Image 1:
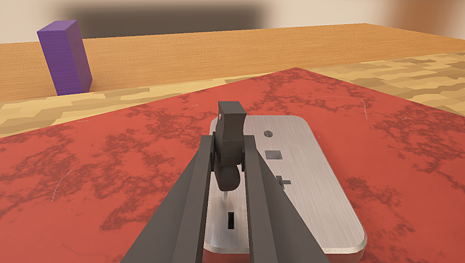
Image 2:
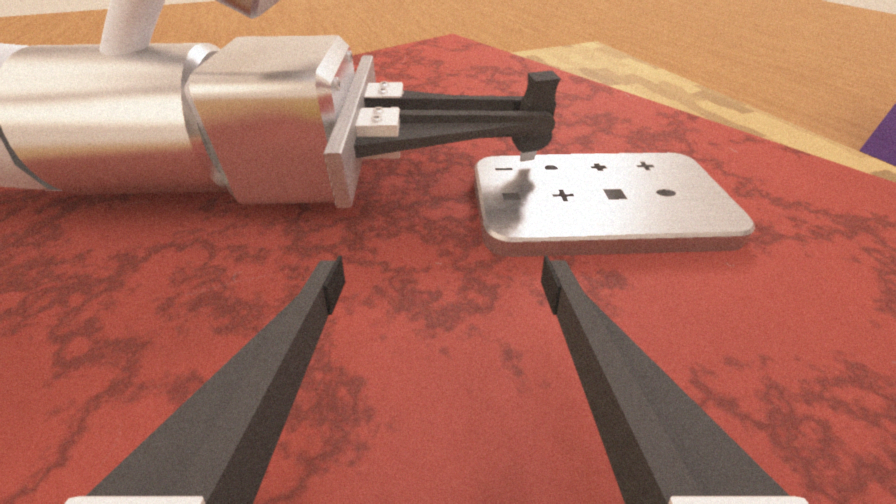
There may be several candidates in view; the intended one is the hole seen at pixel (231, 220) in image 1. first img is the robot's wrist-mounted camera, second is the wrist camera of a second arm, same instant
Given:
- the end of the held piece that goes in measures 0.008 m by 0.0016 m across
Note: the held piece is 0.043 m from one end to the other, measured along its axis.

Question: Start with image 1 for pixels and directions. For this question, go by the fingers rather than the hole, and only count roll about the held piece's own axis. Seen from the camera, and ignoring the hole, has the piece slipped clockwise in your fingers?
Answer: No
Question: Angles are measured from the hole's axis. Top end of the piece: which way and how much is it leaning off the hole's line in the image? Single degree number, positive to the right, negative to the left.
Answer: 5°
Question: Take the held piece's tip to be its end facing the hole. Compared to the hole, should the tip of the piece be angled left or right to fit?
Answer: Right.
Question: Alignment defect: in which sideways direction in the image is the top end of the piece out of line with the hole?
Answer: Right
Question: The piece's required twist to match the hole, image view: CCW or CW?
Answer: CW
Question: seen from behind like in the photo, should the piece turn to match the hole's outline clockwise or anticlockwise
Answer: clockwise
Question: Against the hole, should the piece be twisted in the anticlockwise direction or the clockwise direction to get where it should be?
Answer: clockwise
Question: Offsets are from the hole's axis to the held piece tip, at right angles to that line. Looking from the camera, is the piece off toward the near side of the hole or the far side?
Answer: Far side
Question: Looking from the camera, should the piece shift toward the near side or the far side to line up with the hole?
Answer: Near side
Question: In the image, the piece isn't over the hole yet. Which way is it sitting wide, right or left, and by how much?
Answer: Left, 3 mm
